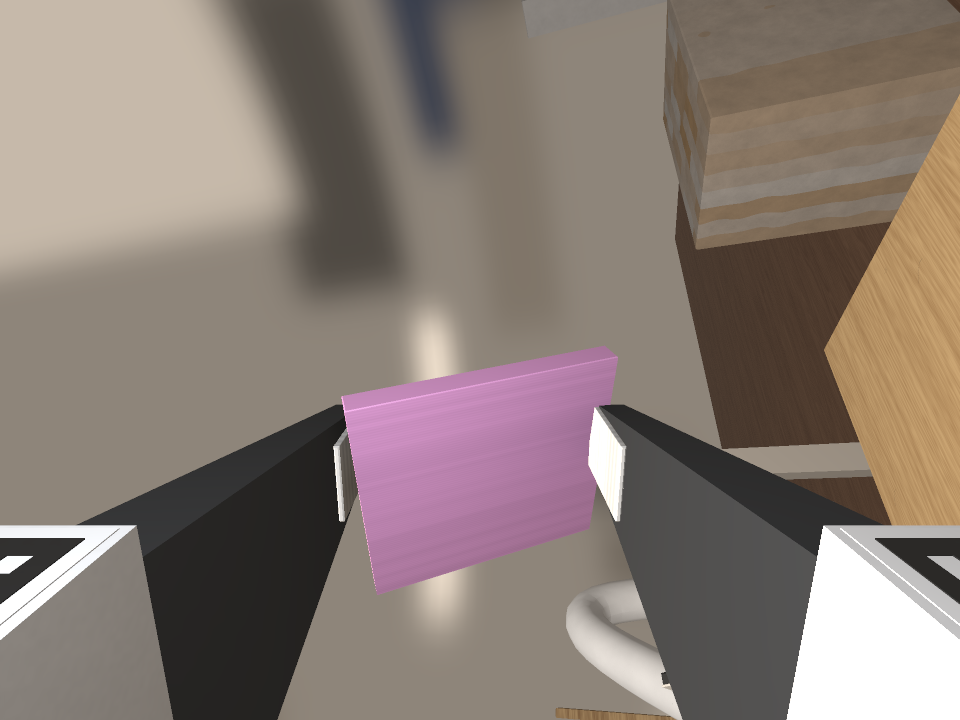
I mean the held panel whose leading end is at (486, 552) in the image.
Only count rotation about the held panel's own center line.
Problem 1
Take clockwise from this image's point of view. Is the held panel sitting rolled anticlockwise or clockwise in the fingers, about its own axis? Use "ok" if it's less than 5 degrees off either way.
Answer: anticlockwise
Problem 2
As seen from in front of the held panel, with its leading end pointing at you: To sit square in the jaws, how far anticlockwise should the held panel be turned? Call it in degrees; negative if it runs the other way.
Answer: +20
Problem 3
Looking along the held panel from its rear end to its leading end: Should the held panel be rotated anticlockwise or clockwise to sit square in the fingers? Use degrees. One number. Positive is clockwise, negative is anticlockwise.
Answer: +20
